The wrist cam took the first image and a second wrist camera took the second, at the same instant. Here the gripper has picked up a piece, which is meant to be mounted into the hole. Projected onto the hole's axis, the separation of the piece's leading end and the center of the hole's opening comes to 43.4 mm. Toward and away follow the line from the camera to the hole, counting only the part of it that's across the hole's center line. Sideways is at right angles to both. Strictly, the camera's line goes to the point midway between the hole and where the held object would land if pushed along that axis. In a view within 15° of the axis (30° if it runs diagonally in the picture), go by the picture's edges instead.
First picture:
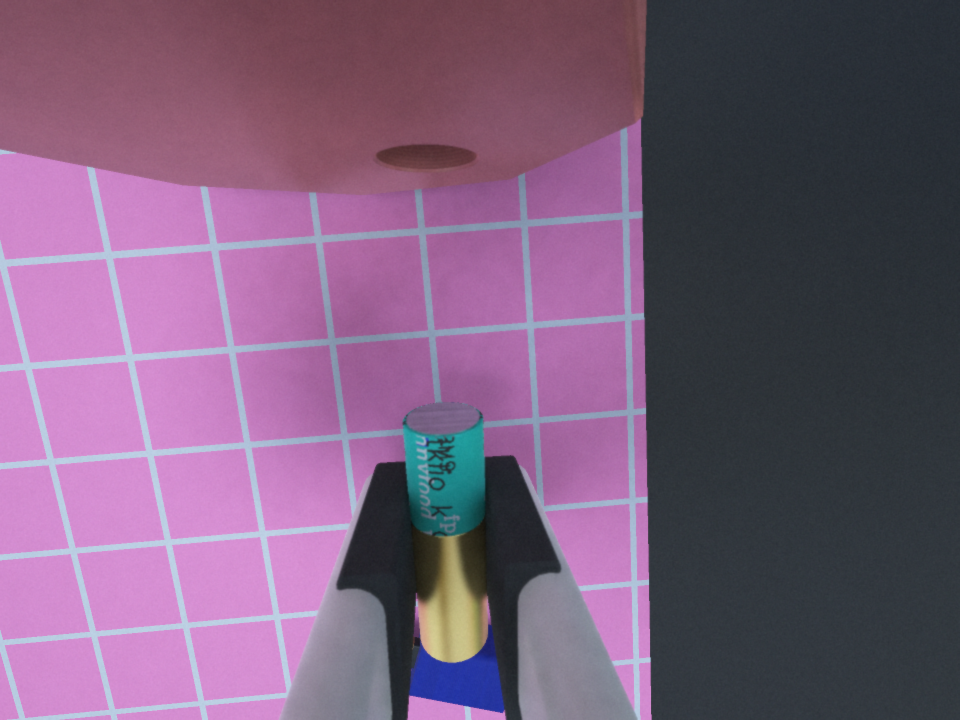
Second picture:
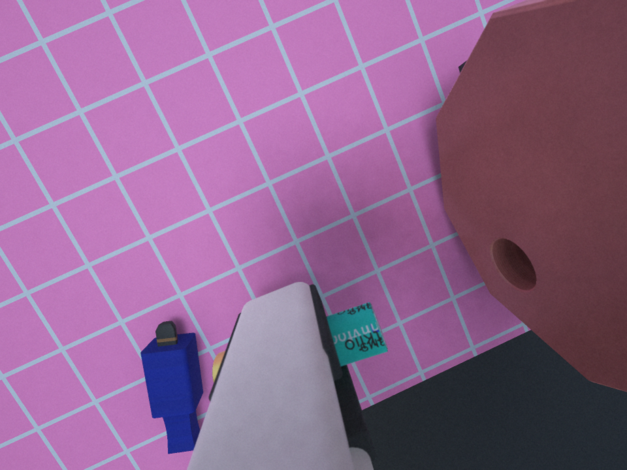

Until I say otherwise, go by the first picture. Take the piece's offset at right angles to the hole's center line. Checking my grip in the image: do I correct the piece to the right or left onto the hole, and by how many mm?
Left, 1.0 mm
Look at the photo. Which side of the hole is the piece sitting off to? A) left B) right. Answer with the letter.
B
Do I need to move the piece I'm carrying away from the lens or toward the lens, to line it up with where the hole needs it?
I need to move it away from the lens.
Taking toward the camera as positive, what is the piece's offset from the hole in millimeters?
1.8 mm
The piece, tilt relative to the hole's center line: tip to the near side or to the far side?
near side
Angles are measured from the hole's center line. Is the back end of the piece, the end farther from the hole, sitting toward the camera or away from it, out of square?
Away from it
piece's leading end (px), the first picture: (443, 416)
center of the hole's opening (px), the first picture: (427, 160)
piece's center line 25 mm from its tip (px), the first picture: (449, 533)
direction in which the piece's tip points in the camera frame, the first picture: [-0.02, -0.95, -0.31]
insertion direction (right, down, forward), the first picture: [-0.02, -0.99, -0.16]
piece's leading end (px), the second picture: (379, 325)
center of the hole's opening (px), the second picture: (511, 264)
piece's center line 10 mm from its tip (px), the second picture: (346, 336)
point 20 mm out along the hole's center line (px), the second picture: (449, 290)
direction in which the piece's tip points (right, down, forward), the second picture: [0.93, -0.35, -0.13]
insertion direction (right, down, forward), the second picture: [0.93, -0.37, 0.03]
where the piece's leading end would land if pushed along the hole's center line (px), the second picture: (516, 269)
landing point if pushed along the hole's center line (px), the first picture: (432, 157)
